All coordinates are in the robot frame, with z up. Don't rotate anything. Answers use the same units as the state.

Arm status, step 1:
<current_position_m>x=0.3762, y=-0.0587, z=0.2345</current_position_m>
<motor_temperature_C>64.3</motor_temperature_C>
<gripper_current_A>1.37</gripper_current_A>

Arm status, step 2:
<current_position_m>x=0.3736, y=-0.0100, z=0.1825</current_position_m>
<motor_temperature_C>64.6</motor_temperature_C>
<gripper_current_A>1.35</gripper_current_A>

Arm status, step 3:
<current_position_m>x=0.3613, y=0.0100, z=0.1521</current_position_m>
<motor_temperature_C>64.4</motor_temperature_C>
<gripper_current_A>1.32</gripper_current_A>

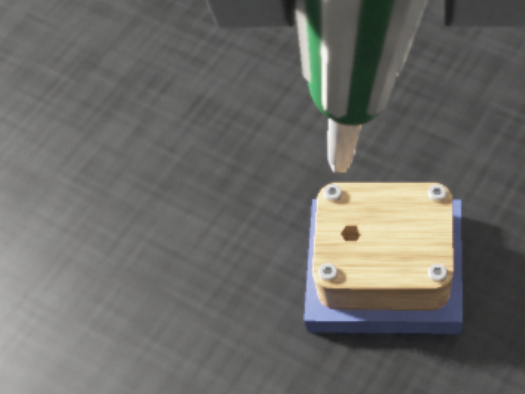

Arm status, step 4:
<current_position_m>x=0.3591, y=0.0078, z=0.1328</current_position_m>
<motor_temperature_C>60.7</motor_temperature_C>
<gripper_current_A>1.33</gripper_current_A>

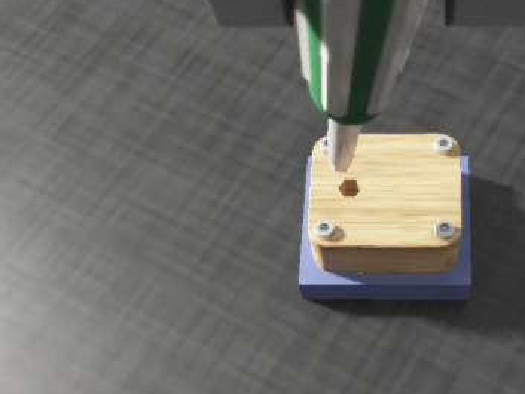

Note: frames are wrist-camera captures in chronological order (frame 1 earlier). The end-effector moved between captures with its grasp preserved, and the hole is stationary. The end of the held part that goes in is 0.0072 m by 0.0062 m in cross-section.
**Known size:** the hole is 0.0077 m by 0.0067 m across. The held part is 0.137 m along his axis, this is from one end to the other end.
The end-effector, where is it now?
x=0.3591, y=0.0078, z=0.1328
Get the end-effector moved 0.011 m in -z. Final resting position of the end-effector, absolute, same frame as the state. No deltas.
x=0.3591, y=0.0078, z=0.1218
